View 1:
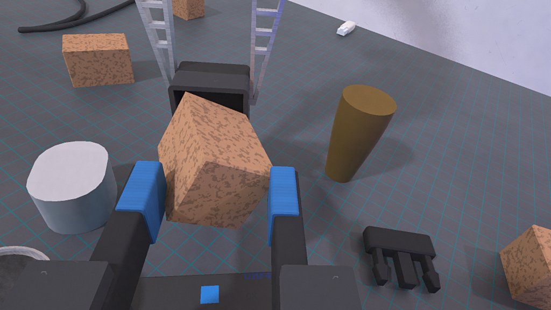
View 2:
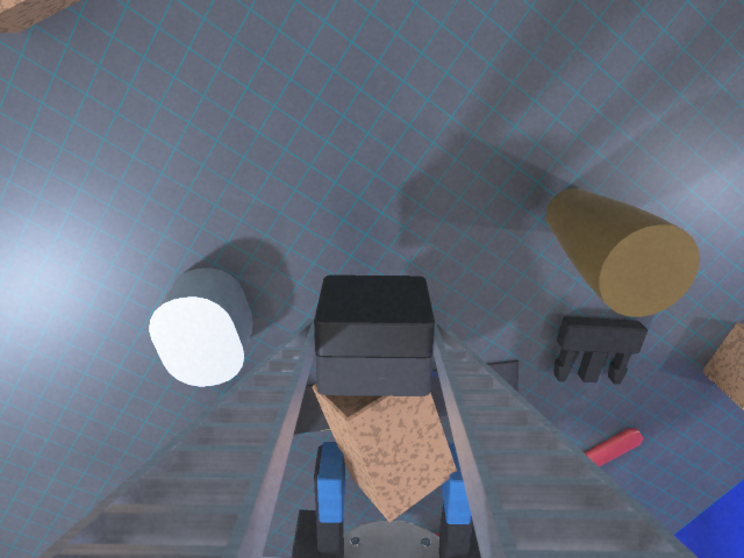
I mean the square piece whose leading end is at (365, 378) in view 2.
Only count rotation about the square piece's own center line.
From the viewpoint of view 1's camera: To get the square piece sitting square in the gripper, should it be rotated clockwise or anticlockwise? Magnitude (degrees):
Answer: Anticlockwise, 30°

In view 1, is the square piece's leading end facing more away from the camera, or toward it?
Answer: Away
